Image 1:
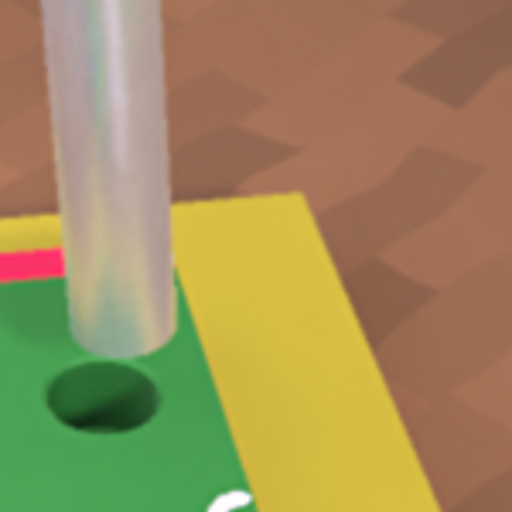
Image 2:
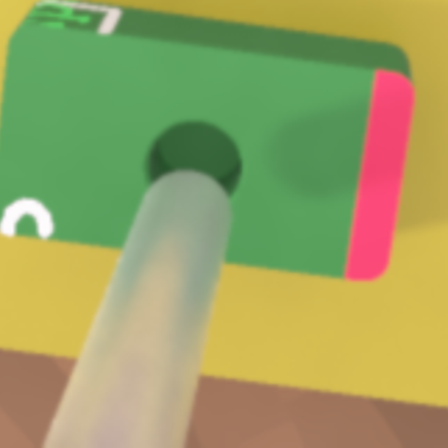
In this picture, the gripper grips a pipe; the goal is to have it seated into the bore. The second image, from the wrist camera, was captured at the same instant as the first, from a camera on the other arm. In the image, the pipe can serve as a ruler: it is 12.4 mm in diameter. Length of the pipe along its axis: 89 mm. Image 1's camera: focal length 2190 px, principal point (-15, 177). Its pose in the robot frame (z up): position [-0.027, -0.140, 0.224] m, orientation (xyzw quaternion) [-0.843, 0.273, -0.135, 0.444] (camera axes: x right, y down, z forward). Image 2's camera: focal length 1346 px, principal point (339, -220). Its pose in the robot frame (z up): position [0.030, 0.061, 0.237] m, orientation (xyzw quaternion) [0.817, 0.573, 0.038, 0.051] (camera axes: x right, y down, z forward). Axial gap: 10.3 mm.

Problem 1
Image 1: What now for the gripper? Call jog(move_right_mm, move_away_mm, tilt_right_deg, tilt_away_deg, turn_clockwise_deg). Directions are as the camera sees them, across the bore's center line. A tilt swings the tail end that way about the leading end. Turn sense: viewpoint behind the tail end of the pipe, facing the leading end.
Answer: jog(-2.1, -0.6, 4, 2, 0)
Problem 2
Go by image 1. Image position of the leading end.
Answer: (123, 323)
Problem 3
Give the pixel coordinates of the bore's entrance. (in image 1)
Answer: (103, 393)
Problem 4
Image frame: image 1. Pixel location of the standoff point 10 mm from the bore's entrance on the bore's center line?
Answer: (104, 327)
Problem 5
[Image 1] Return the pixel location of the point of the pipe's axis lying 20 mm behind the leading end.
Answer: (113, 185)
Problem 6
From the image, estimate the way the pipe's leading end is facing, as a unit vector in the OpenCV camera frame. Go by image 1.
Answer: [0.09, 0.80, 0.59]
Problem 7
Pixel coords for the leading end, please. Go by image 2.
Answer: (186, 216)
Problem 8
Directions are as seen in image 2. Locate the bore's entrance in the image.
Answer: (194, 168)
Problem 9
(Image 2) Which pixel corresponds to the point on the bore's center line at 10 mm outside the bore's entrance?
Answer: (187, 199)
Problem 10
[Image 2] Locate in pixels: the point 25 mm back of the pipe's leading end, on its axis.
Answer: (161, 296)
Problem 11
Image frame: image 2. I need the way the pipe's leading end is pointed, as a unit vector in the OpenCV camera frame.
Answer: [0.00, -0.05, 1.00]
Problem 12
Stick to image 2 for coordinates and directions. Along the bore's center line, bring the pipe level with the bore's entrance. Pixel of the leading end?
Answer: (194, 183)
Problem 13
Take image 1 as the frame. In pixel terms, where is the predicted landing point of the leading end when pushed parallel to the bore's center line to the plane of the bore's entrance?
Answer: (121, 390)
